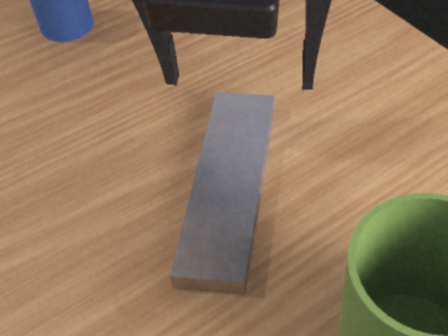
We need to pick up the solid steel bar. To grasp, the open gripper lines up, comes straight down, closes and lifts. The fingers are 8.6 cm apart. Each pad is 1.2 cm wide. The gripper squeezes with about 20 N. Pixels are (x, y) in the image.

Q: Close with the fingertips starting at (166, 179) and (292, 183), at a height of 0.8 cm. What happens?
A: It's held firmly, and lifts cleanly.
